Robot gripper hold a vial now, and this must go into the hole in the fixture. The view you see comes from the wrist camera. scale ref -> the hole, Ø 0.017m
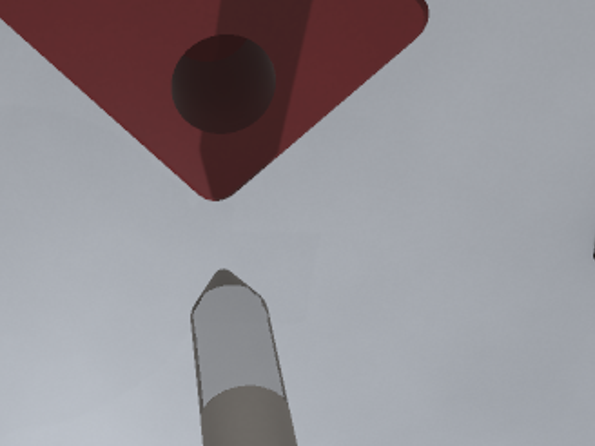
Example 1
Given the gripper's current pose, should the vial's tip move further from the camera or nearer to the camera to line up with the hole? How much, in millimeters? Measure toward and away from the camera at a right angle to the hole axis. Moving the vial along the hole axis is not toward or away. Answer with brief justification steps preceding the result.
Leading end at (223, 276), hole at (223, 85)
Gap along the axis ≈ 7.1 mm
Pushed straight in, it lands at (219, 254)
Its miss has a component of 164.5 px further from the camera
Scale that way ≈ 5.14 px/mm
Offset = 164.5 / 5.14 = 32.0 mm
Answer: nearer, 32.0 mm
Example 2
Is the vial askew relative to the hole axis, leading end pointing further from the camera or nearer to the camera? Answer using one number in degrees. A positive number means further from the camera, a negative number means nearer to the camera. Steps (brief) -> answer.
If it were straight, the vial would be seen about 35° from end-on
It's seen about 36° from end-on
Its tail end leans 36 - 35 = 1° further from the camera, so its leading end points nearer to the camera
Answer: -1
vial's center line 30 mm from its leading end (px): (240, 390)
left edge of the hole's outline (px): (171, 96)
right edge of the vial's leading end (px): (232, 274)
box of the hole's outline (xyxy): [171, 34, 275, 133]
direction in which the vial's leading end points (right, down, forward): [-0.02, -0.61, 0.80]
